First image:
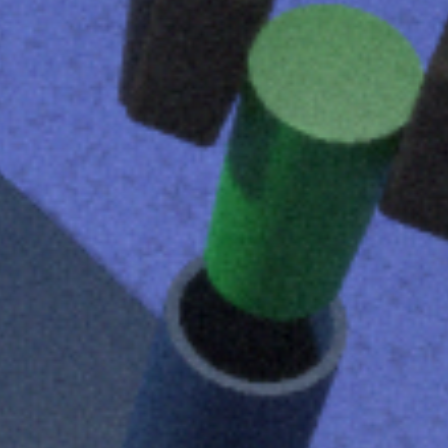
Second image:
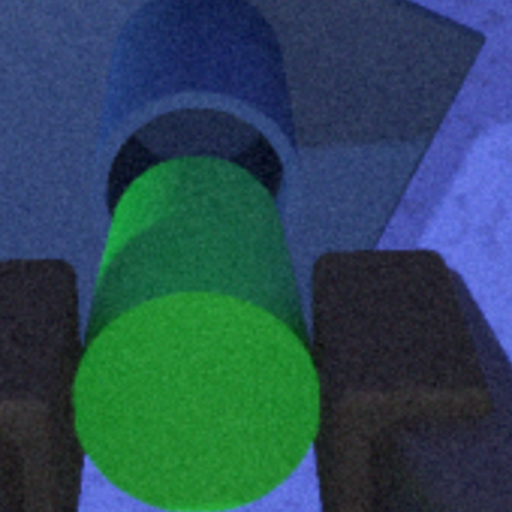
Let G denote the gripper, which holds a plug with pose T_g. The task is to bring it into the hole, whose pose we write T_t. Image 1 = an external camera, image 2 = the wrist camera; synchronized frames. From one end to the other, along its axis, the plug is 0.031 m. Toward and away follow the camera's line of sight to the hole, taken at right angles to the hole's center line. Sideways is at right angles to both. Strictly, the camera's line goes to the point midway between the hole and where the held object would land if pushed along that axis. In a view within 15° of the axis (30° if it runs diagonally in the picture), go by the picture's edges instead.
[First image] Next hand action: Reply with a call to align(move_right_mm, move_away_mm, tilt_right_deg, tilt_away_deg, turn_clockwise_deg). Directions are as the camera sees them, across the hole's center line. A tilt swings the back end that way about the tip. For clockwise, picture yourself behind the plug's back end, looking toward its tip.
align(0.0, 0.0, 0, 0, 0)

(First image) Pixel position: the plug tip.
[274, 261]

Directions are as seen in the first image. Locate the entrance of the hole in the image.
[256, 318]

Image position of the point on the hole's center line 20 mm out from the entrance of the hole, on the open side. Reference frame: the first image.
[294, 201]

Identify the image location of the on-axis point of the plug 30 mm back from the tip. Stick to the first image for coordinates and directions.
[335, 75]

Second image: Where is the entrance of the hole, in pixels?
[196, 195]

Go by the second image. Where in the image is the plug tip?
[196, 237]

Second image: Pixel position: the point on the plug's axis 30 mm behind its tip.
[196, 402]

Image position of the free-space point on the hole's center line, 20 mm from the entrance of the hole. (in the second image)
[196, 284]

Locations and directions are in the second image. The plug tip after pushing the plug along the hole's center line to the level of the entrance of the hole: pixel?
[196, 195]

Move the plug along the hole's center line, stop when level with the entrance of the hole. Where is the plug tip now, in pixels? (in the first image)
[256, 318]
